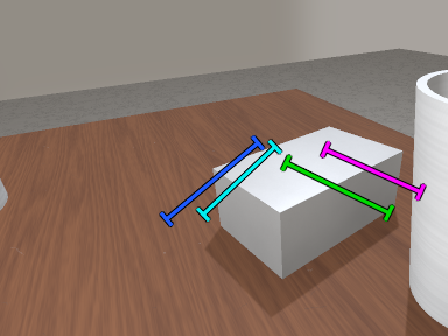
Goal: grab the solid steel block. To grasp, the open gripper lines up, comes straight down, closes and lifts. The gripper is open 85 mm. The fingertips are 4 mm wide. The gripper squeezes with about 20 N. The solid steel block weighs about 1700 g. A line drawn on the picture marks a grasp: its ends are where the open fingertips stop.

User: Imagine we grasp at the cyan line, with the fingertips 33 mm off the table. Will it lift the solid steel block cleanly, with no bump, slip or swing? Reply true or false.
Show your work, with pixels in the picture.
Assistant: Open fingertips: (203, 214) and (275, 146)
Way in: clear.
The fingers overlap it by 7 mm from their tips.
They meet a corner or a slope.
That's too steep for friction to hold.
Answer: false
